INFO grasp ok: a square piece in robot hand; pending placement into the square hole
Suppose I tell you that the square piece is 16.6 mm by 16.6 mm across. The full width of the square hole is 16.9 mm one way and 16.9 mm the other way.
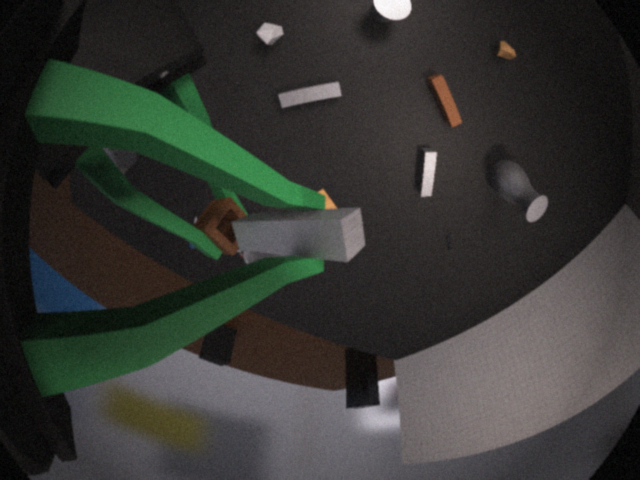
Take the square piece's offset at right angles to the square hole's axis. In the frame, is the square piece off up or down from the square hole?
down

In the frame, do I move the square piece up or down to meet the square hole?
up

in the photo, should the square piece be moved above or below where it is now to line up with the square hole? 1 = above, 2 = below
1

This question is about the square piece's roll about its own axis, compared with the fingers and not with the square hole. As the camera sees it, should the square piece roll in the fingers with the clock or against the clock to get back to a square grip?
with the clock

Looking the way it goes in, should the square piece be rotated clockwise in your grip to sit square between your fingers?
Yes

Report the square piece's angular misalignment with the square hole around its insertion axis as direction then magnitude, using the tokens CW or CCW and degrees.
CW 30.2

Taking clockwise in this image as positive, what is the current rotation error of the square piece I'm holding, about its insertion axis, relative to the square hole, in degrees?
+30.2°

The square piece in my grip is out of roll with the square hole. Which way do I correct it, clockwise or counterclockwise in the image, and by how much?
Counterclockwise, by 30.2°.

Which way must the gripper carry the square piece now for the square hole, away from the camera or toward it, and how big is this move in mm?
Away from the camera, 2 mm.
